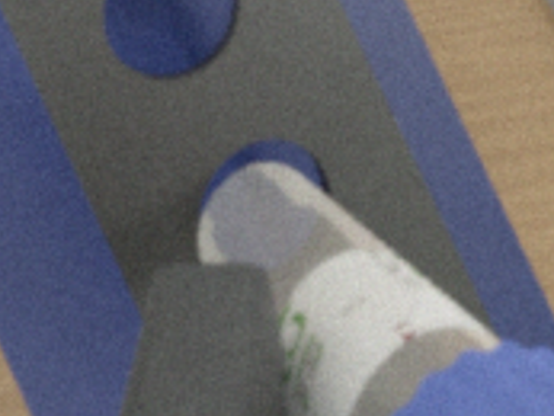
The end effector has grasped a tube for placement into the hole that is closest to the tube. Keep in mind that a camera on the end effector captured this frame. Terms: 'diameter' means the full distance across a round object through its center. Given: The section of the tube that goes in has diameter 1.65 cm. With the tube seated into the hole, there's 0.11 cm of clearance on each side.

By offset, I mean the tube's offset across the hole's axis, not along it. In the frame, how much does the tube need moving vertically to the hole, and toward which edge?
1.0 mm, toward the top edge

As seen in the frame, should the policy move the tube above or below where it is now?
Above

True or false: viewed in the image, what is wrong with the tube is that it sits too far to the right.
False

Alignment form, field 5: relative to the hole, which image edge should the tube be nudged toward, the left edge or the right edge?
Right edge

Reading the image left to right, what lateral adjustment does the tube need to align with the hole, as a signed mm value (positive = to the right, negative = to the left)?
+1.8 mm
